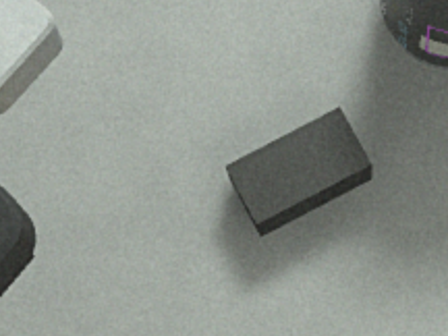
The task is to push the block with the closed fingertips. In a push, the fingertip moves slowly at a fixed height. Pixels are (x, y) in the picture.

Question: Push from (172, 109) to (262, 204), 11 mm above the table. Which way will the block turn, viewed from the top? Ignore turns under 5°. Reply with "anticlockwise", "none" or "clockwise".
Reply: anticlockwise
